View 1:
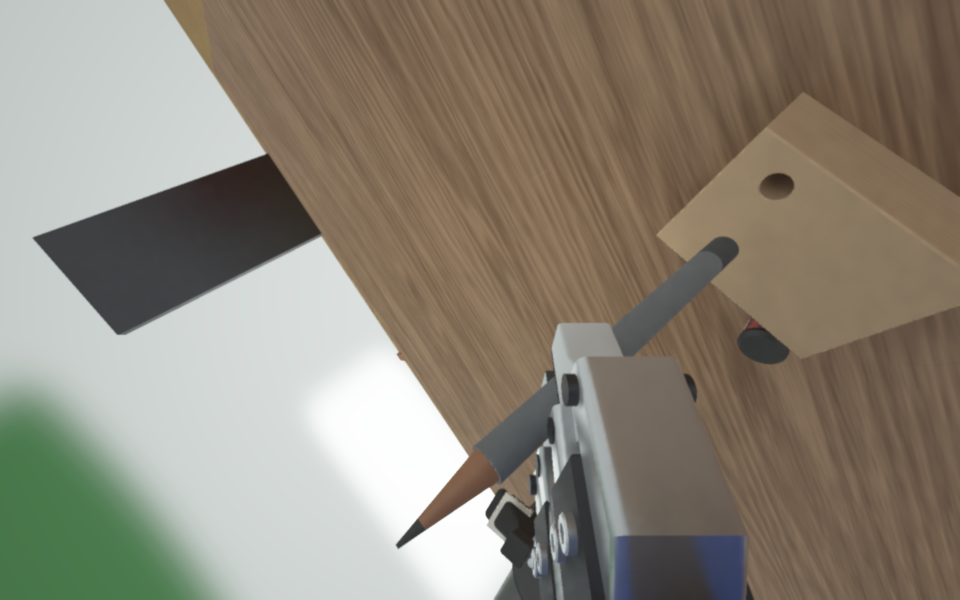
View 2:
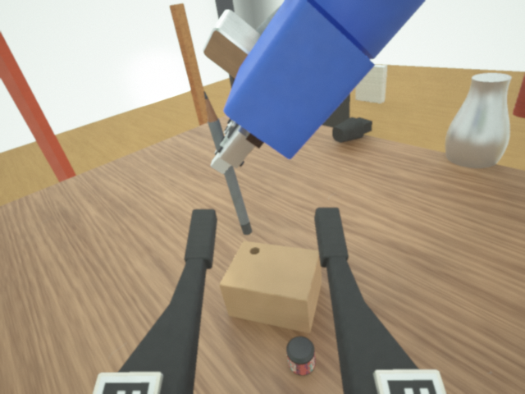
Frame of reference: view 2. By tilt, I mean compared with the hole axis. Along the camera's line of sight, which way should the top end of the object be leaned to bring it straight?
Toward the camera
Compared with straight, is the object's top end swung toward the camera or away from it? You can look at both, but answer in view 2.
The top end is swung away from the camera.
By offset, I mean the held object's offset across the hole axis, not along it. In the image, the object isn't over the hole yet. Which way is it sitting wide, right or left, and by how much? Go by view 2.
Left, 2.7 mm
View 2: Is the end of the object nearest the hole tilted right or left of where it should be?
right
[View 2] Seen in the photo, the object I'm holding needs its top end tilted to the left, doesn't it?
No
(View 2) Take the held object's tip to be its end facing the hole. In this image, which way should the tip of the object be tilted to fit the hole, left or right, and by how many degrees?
Left, 4 degrees
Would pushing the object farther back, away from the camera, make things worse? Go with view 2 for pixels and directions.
No
